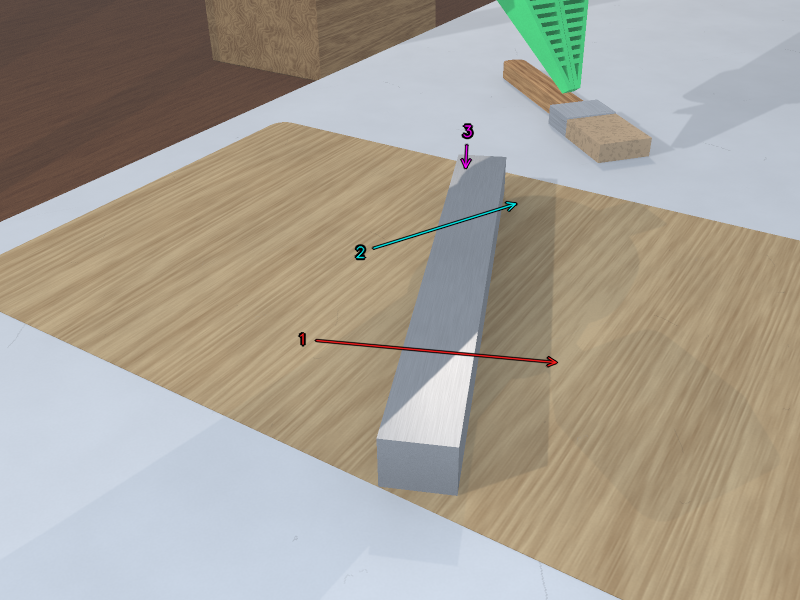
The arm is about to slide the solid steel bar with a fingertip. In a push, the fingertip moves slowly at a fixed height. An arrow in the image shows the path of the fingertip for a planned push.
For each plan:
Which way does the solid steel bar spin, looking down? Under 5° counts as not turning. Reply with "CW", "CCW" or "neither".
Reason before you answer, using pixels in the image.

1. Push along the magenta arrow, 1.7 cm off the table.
Center of mass: [458, 281]
Path: [466, 145] to [465, 167]
Looking along the push, its line passes 0.1 cm left of the center of mass.
That leaves almost no lever to turn it.
Answer: neither
